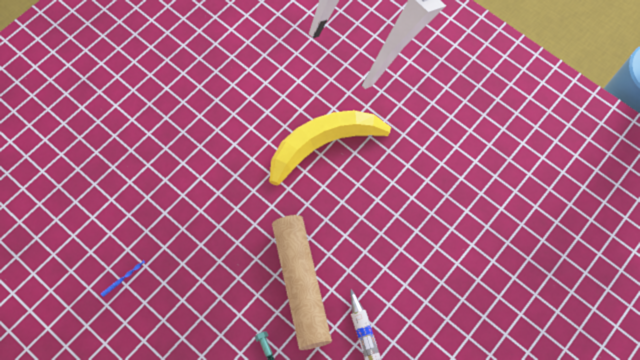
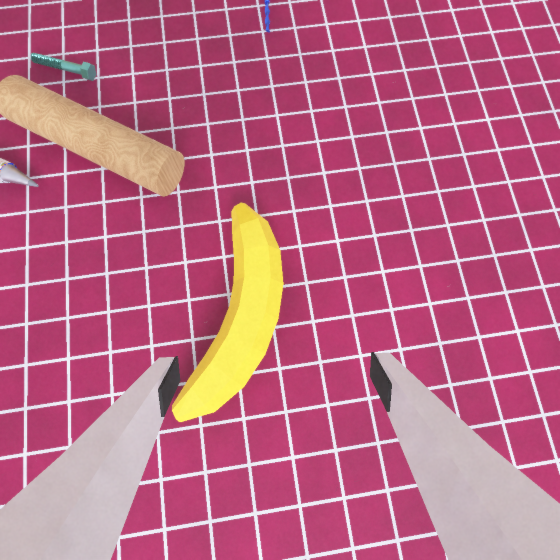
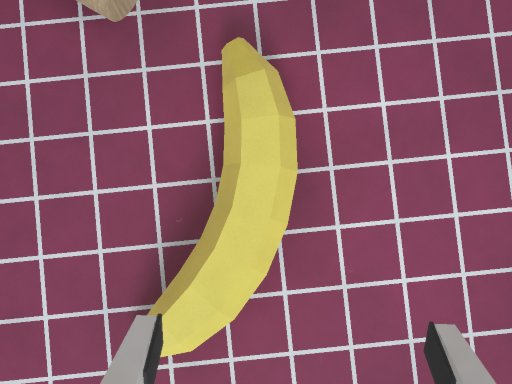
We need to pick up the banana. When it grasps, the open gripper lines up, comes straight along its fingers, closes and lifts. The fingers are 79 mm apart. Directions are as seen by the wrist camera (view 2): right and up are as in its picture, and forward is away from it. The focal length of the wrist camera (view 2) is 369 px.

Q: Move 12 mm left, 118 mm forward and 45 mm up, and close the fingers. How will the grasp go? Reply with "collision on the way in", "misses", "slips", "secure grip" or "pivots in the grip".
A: secure grip
